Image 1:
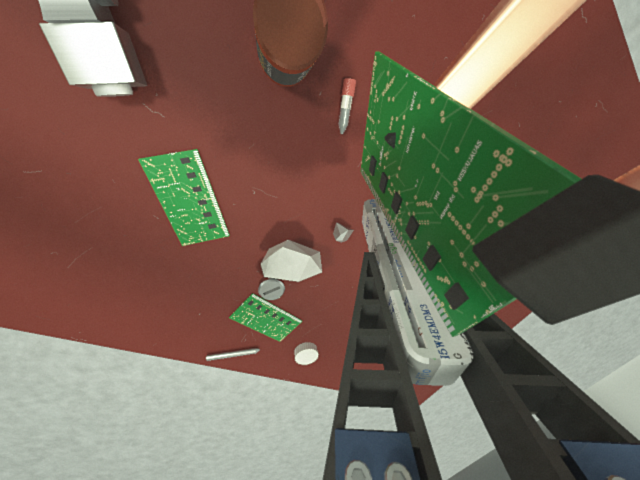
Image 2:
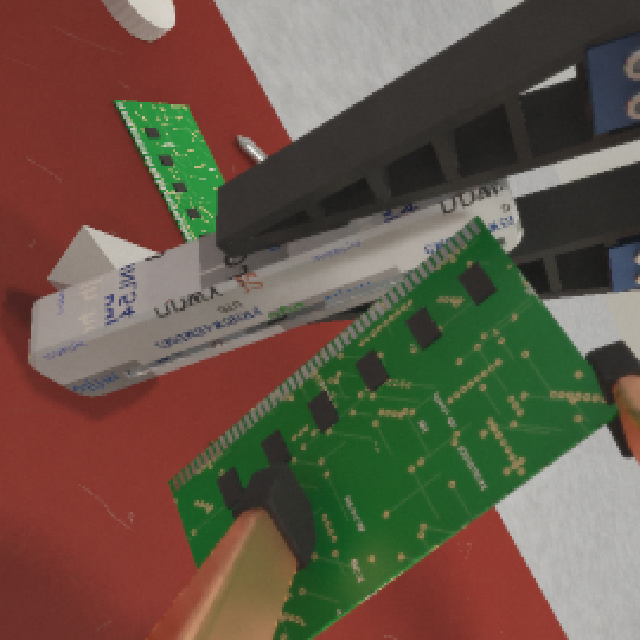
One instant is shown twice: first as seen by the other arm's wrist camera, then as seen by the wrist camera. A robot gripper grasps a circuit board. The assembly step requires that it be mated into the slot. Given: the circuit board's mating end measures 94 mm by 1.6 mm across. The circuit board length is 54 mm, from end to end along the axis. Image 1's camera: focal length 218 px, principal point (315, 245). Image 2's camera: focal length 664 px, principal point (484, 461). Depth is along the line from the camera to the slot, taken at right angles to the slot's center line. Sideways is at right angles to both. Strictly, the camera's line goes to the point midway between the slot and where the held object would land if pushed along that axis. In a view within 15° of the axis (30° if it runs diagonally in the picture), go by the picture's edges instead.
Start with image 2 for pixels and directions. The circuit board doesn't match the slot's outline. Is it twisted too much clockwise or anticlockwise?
anticlockwise
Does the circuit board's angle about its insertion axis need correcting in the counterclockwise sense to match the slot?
No.
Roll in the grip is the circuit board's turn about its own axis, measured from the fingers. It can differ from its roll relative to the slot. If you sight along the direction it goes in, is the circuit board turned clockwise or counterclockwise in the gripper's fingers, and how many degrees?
Counterclockwise, 13 degrees
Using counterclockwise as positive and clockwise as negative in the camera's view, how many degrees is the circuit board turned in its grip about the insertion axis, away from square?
+13°
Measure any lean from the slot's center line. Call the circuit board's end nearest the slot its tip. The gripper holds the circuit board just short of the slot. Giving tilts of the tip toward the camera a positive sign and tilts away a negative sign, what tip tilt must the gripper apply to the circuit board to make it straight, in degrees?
+6°
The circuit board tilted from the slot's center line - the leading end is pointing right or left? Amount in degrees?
14° left
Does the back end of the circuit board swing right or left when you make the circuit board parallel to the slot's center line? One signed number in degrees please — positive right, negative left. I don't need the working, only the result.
-14
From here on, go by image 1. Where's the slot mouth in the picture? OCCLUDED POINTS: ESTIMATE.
(389, 253)
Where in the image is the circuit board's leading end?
(394, 230)
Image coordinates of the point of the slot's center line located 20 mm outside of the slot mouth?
(397, 217)
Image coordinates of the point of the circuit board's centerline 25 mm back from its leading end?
(410, 184)
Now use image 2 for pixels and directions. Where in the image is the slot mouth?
(307, 311)
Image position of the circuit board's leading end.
(313, 358)
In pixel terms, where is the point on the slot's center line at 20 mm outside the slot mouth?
(317, 384)
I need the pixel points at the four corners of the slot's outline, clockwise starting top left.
(131, 370), (494, 241), (496, 247), (137, 374)
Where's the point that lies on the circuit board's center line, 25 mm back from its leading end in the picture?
(357, 444)
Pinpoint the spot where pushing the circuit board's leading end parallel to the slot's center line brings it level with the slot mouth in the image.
(307, 311)
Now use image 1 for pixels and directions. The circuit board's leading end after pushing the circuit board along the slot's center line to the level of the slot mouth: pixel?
(389, 253)
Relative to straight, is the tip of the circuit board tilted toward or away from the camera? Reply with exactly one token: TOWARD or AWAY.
AWAY
